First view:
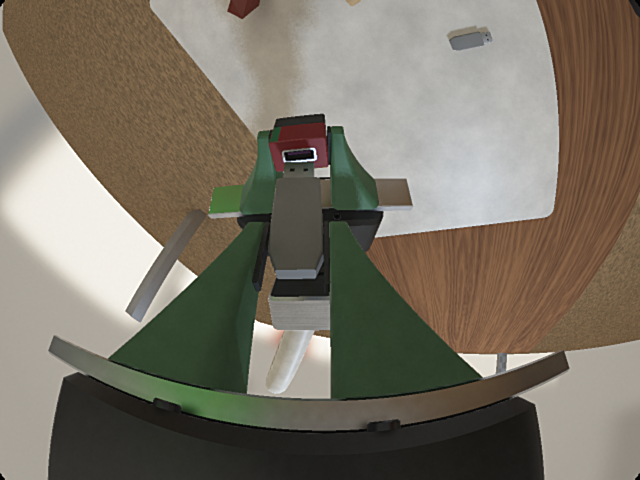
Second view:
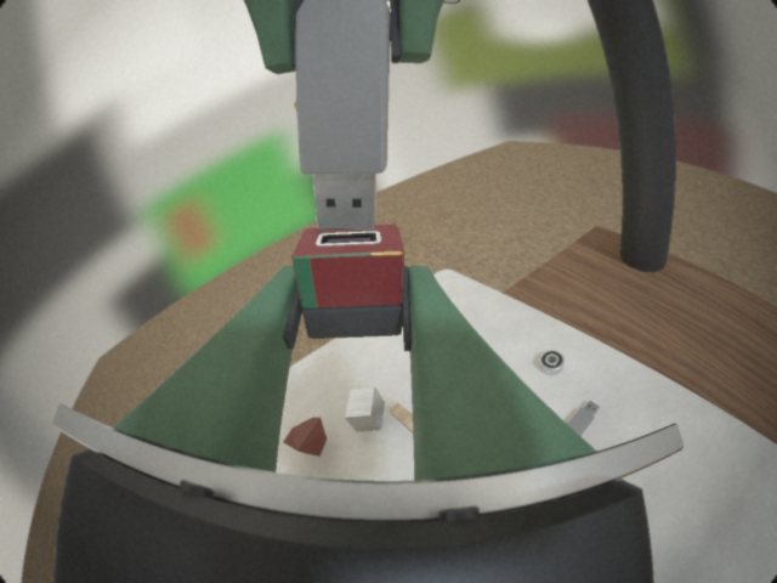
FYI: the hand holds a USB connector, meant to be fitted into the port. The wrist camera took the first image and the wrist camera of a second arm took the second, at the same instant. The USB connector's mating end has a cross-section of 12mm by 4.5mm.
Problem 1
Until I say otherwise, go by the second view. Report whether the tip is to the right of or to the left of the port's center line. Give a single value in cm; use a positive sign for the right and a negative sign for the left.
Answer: -0.02
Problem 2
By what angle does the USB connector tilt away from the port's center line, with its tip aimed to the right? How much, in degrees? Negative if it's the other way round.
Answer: -1
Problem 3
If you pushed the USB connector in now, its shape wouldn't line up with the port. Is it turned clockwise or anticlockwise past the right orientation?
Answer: It's turned clockwise past it.
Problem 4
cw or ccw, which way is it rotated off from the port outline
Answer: cw
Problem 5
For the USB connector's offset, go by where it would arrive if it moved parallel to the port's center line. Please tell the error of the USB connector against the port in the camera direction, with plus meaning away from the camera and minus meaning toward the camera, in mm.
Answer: -2.4 mm
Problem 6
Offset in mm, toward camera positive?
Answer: 2.4 mm
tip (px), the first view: (299, 165)
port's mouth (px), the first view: (299, 155)
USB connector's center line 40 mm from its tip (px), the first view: (296, 246)
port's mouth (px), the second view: (348, 238)
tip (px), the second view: (346, 225)
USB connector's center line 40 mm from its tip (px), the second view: (344, 30)
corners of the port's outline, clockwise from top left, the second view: (322, 235), (376, 232), (376, 241), (319, 244)
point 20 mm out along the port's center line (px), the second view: (343, 148)
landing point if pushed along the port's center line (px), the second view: (348, 242)
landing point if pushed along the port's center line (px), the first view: (300, 160)
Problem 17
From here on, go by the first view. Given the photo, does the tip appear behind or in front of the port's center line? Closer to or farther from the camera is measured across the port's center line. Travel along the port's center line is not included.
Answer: behind
